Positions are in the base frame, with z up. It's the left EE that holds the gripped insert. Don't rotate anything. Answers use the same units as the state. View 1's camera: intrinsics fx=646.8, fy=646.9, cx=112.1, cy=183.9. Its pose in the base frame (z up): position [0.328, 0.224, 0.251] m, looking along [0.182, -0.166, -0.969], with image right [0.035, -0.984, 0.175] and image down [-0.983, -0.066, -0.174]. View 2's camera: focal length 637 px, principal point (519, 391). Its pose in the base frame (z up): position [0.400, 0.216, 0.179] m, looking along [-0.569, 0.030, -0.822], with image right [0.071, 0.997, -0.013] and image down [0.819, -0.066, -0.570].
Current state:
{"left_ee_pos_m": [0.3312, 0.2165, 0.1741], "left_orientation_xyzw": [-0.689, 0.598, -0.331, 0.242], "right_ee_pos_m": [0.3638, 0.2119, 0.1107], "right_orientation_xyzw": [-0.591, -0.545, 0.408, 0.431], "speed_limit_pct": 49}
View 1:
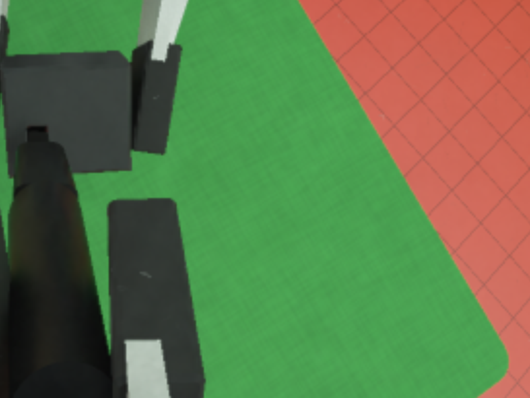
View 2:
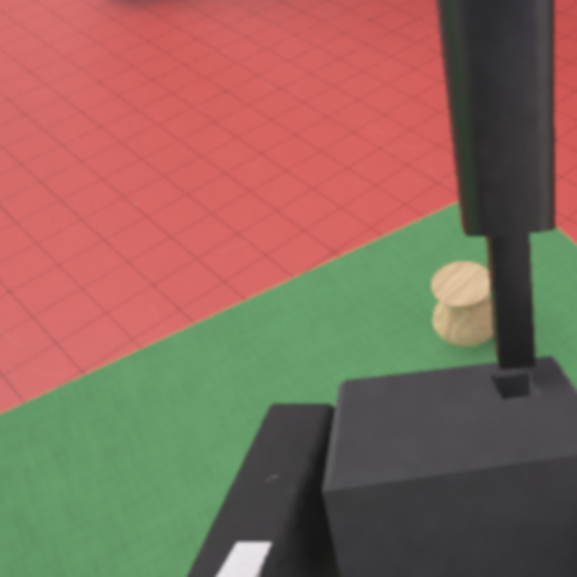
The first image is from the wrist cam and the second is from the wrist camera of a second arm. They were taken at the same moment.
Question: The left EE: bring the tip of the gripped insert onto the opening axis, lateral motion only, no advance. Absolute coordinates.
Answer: [0.3312, 0.2165, 0.1741]

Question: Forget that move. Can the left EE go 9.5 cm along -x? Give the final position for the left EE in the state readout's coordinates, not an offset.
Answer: [0.2362, 0.2165, 0.1741]
